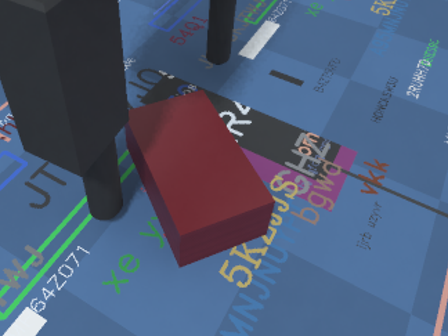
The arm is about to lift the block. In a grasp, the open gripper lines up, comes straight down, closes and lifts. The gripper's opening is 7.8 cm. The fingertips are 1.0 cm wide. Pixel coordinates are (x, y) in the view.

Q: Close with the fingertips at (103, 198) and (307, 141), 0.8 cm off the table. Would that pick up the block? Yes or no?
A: Yes
